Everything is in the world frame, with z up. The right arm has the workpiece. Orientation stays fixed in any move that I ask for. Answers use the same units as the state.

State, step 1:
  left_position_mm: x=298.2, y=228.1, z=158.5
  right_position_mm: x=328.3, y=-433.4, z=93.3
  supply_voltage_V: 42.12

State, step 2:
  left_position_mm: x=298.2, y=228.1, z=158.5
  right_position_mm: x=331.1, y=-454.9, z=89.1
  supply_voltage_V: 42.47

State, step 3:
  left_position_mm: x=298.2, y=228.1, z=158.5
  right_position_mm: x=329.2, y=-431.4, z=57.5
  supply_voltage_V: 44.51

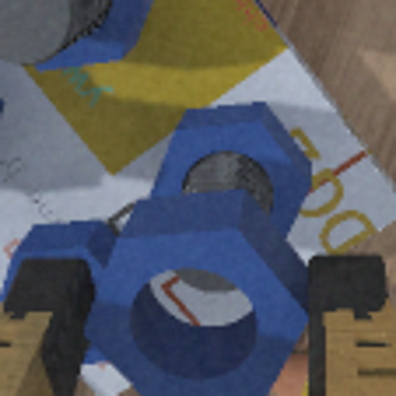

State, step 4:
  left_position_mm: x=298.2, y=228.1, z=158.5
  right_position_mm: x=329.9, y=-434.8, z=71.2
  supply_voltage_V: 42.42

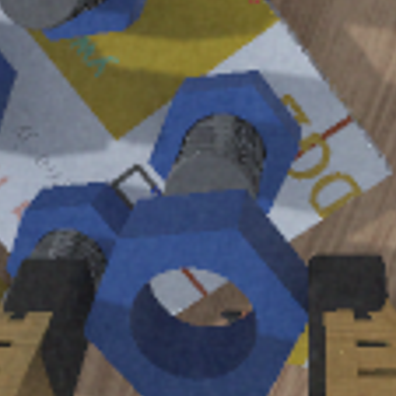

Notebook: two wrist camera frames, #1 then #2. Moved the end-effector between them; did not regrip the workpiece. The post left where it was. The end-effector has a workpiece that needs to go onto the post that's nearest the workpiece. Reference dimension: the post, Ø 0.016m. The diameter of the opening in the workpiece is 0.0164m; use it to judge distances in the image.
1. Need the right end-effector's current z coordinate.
71.2 mm

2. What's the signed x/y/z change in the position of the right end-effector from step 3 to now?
x=0.7, y=-3.4, z=13.7
